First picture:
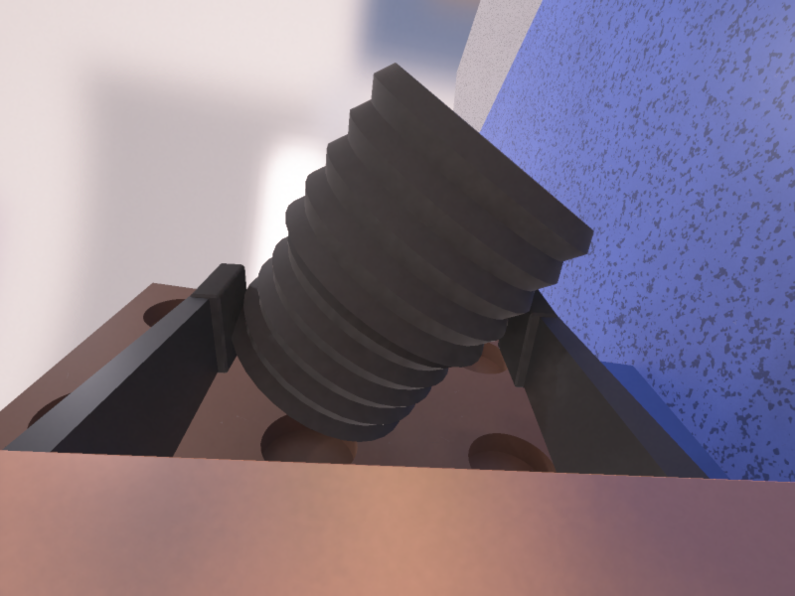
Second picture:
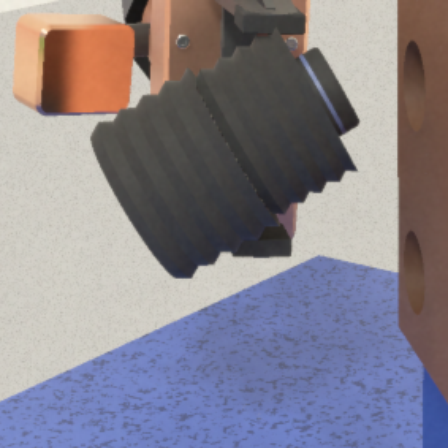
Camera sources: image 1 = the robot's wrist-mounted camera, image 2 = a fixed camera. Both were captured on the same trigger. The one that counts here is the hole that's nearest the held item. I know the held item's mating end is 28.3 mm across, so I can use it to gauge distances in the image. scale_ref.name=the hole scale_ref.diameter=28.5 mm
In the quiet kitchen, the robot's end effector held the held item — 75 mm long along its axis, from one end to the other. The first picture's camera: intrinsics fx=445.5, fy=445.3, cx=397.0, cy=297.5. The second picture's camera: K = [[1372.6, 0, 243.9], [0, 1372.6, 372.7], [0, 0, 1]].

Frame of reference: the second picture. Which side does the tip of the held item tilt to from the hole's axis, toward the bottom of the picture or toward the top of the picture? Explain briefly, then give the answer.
Tip at (339, 84)
50 mm back along its center line: (203, 166)
If it were straight, that would be at (181, 97)
The difference has a component of 70.9 px toward the bottom of the picture
At about 3.22 px/mm, that's 70.9 / 3.22 = 22.0 mm
Its rear end leans asin(22.0 / 50) = 26° that way, so its tip points toward the top of the picture
Answer: Up
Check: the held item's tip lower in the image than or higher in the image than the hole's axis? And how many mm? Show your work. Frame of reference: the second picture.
Tip at (339, 84), hole at (414, 86)
Gap along the axis ≈ 24.2 mm
Pushed straight in, it lands at (414, 78)
Its miss has a component of 7.1 px toward the top of the picture
Scale that way ≈ 3.22 px/mm
Offset = 7.1 / 3.22 = 2.2 mm
Answer: Higher, 2.2 mm
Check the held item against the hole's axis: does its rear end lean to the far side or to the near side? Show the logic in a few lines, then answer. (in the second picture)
If it were straight, the held item would be seen about 79° from end-on
It's seen about 88° from end-on
Its rear end leans 88 - 79 = 9° to the far side, so its tip points to the near side
Answer: Far side
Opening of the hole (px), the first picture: (310, 442)
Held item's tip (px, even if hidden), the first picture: (309, 375)
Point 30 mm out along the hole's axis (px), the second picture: (321, 93)
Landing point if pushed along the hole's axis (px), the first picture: (302, 441)
